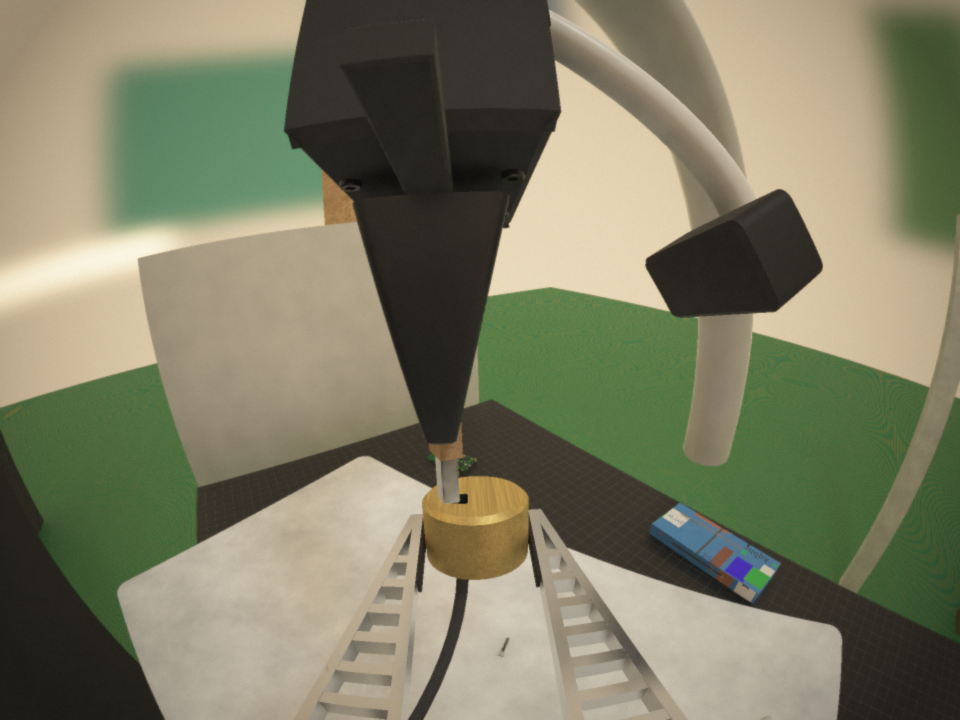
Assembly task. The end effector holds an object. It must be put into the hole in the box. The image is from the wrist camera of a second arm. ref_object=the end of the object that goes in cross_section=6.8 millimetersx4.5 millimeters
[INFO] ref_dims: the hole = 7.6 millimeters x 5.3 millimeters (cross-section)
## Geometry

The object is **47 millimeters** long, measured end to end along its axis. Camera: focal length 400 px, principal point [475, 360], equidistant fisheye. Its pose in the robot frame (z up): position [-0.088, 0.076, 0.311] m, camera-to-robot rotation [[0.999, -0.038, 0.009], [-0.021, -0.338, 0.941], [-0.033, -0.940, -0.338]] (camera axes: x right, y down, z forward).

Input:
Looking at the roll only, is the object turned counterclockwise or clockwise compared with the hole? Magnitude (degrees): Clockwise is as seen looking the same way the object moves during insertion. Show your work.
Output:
Across its leading end, its midline runs from [440, 500] to [456, 497]
Matched to the hole, that would run from [440, 498] to [456, 498]
So it's rolled about 22° counterclockwise
Answer: counterclockwise, 22°

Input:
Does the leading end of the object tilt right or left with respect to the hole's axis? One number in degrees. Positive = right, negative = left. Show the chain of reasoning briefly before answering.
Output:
Leading end at [448, 498]
10 mm back along its center line: [446, 464]
If it were straight, that would be at [446, 464]
The difference has a component of 0.0 px left
At about 3.79 px/mm, that's 0.0 / 3.79 = 0.0 mm
Its rear end leans asin(0.0 / 10) = 0° that way
Answer: 0

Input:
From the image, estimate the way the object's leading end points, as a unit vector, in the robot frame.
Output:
[0.00, -0.24, -0.97]

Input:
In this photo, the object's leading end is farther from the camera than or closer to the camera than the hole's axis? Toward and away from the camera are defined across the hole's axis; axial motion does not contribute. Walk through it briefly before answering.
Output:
Leading end at [448, 498], hole at [459, 498]
Gap along the axis ≈ 7.6 mm
Pushed straight in, it lands at [450, 522]
Its miss has a component of 23.1 px closer to the camera
Scale that way ≈ 1.52 px/mm
Offset = 23.1 / 1.52 = 15.2 mm
Answer: closer

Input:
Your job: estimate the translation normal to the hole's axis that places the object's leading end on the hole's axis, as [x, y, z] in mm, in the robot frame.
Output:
[2.2, 14.9, -3.6]

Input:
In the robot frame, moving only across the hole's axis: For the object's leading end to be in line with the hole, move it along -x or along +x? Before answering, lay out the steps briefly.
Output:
Move right ≈ 3.2 mm, along [1.00, 0.06, -0.01]
Move farther from the camera ≈ 15.2 mm, along [-0.06, 0.97, -0.24]
x: 3.2 × 1.0 + 15.2 × -0.06 = 2.3 mm
Answer: +x
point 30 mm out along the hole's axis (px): [454, 406]
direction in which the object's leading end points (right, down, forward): [0.04, 0.99, 0.11]
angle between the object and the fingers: 0°
